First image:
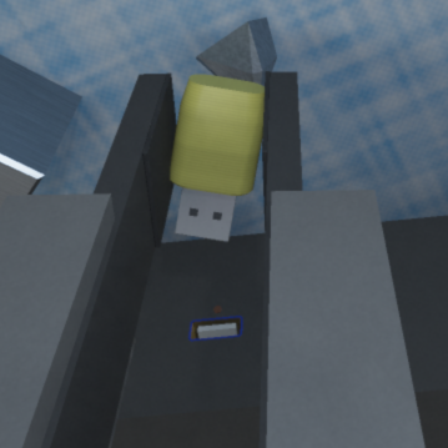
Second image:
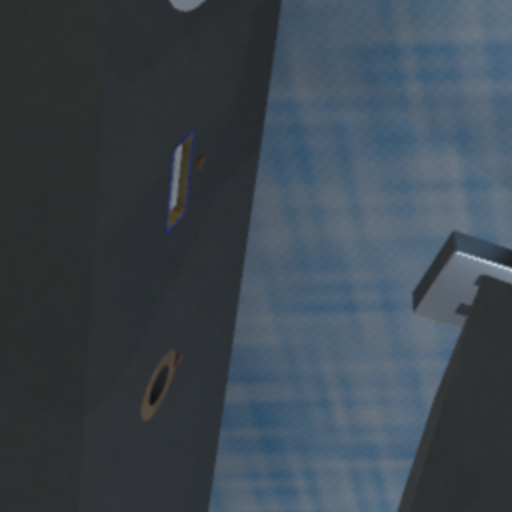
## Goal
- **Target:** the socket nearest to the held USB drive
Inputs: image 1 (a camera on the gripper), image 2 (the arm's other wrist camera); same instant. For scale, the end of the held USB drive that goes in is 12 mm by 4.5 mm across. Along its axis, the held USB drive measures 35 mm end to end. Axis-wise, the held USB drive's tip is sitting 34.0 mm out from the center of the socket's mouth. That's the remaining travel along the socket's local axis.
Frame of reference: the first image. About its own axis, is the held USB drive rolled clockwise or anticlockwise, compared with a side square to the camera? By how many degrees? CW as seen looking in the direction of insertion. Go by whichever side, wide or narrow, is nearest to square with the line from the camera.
clockwise, 2 degrees
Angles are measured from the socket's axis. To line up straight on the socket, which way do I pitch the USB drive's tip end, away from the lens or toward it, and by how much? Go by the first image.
Away from the lens, 13°
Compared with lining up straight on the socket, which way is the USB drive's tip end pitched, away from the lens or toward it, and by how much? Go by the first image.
Toward the lens, 13°
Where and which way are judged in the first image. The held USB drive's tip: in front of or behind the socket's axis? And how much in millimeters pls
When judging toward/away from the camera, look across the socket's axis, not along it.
in front, 2.8 mm
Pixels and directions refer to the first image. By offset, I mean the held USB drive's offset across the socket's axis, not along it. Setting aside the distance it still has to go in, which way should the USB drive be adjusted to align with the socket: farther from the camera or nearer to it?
Farther
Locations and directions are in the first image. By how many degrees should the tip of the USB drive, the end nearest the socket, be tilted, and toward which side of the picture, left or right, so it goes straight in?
20° to the right
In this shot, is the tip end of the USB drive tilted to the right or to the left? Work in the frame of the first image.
It's tilted to the left.
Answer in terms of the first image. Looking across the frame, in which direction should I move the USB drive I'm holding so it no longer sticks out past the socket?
To the left.
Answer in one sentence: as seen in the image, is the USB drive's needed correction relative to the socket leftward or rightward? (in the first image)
Its needed correction is leftward.
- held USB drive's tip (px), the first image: (202, 233)
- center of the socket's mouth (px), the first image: (216, 328)
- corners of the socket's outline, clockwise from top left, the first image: (192, 321), (241, 317), (240, 334), (190, 339)
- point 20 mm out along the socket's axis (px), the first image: (203, 270)
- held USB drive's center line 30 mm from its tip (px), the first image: (224, 105)
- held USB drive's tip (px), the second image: (432, 272)
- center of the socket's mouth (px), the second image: (179, 182)
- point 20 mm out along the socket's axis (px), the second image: (335, 221)
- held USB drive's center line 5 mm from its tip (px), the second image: (466, 282)
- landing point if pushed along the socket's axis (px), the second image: (169, 206)
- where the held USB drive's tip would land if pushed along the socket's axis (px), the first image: (224, 335)
